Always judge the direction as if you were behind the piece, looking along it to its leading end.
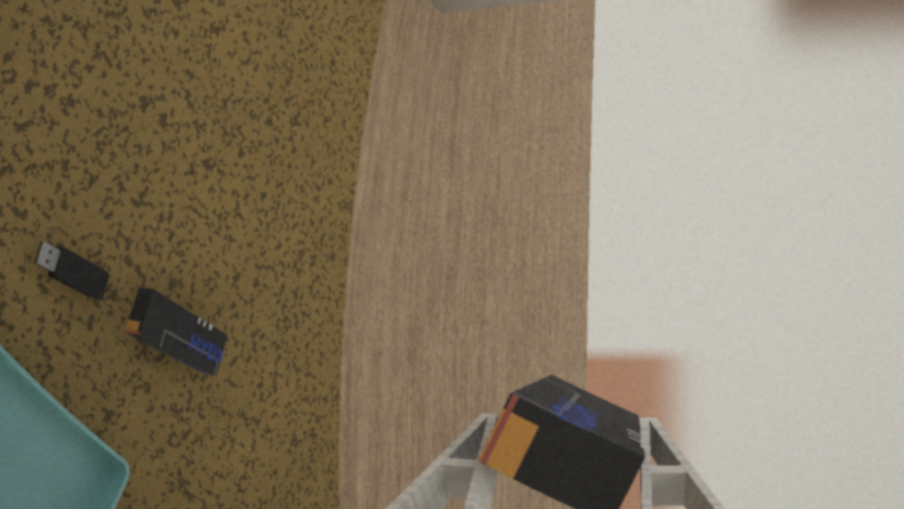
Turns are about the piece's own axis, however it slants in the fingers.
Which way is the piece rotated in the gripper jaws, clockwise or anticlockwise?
Clockwise
